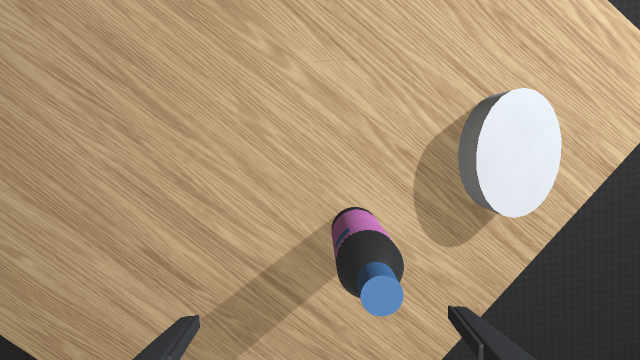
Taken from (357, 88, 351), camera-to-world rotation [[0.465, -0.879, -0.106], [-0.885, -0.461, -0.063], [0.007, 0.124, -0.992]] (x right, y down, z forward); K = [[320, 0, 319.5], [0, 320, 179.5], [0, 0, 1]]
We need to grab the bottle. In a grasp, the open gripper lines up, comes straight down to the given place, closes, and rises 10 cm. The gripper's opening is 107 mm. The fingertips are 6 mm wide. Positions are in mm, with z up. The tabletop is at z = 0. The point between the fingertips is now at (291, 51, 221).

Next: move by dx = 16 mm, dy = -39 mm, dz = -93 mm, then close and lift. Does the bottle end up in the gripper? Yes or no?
No
